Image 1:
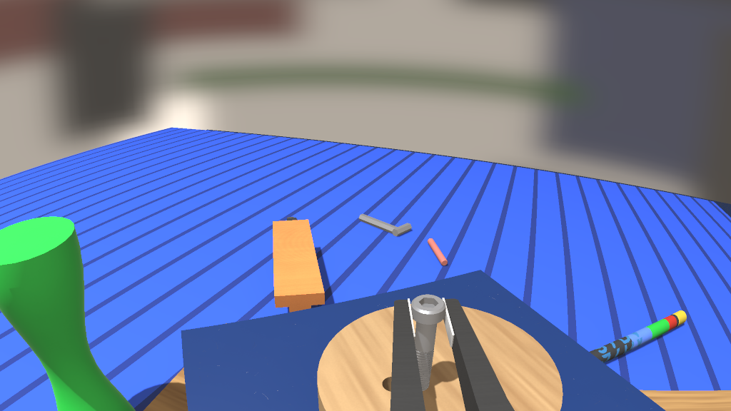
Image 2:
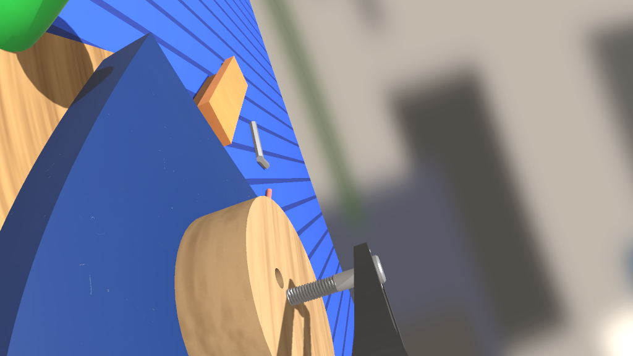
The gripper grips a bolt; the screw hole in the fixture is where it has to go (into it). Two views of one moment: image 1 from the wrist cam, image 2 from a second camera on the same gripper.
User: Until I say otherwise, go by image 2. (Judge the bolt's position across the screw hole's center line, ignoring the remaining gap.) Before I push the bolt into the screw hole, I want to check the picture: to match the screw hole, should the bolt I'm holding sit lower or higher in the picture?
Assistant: higher

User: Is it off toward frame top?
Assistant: No

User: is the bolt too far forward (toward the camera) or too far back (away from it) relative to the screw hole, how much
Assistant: too far back, 5.6 mm

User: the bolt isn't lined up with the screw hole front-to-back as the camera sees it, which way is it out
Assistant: back, away from the camera
